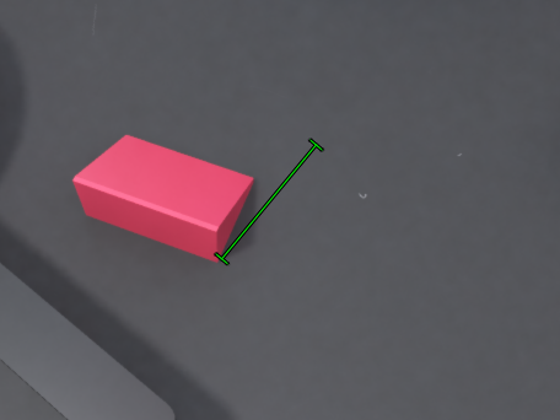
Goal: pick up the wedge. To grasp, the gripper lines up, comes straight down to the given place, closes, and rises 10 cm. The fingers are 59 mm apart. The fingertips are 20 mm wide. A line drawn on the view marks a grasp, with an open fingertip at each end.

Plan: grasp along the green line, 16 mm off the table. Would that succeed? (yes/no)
no
